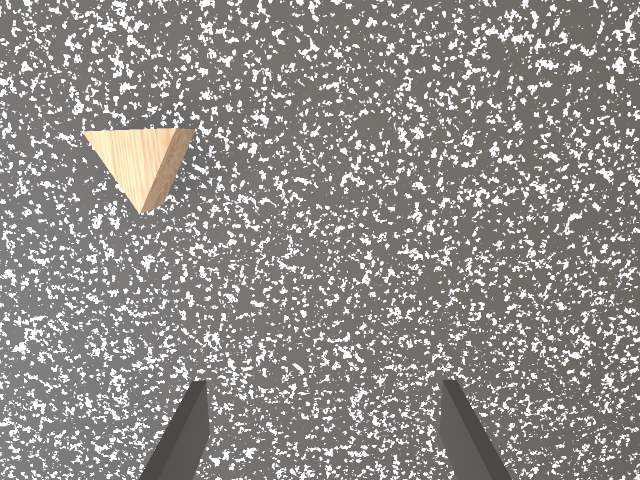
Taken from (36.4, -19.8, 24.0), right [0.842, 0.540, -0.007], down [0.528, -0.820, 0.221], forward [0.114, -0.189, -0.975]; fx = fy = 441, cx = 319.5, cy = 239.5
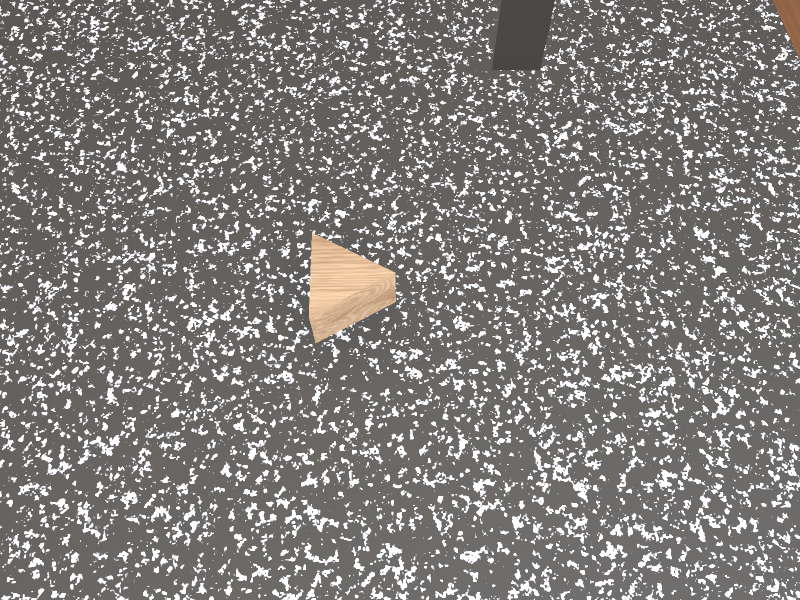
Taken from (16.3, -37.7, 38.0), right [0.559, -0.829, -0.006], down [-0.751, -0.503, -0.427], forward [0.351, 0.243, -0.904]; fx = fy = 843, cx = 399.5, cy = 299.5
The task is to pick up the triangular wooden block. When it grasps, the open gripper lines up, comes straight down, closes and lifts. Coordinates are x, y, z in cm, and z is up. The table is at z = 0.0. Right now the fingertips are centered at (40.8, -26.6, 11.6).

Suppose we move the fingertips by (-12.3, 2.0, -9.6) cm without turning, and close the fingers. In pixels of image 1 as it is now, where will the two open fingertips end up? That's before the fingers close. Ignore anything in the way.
(58, 136) and (208, 135)

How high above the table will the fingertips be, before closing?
2.0 cm

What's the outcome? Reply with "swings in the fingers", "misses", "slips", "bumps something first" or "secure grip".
secure grip
